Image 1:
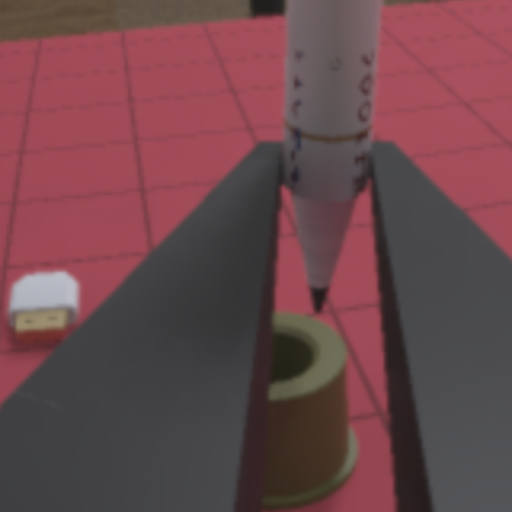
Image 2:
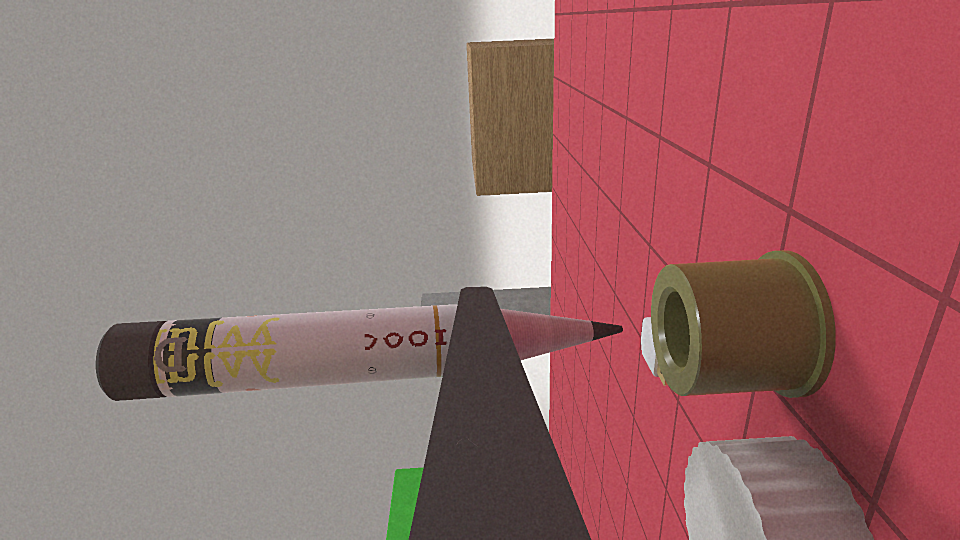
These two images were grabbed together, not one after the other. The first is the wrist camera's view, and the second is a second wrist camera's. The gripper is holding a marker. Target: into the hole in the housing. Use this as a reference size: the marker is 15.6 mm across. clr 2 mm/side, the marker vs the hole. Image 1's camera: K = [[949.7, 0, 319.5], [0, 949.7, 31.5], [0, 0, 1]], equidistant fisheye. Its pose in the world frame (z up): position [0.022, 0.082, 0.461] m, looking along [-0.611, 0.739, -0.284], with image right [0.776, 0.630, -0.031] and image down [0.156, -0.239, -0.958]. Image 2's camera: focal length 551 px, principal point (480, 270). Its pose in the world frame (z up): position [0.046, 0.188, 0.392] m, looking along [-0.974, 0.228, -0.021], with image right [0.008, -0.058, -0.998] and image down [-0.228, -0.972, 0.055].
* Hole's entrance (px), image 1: (268, 352)
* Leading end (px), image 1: (317, 311)
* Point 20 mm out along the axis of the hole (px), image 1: (262, 274)
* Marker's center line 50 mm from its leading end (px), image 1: (330, 79)
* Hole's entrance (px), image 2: (672, 329)
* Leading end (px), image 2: (621, 328)
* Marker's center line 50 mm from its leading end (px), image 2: (402, 343)
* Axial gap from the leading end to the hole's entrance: 17.2 mm
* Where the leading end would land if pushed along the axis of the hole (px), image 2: (695, 324)
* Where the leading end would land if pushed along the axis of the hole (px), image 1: (320, 379)

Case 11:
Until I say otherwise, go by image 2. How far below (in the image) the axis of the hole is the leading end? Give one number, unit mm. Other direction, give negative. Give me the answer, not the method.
-0.8

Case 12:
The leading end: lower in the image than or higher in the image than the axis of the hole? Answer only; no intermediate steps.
Higher

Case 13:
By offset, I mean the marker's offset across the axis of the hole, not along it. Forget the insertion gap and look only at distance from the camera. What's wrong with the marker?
Too close to the camera.

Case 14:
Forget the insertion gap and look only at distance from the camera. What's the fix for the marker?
Move it away from the camera.

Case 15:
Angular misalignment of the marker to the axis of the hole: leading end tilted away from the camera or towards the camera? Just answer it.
Away

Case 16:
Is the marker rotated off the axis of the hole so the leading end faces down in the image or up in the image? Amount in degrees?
0 degrees

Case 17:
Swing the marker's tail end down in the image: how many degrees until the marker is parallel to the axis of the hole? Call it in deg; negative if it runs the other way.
0

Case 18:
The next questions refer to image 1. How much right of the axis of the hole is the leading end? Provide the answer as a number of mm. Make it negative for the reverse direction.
10.6

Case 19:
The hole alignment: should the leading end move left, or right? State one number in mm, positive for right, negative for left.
-10.6
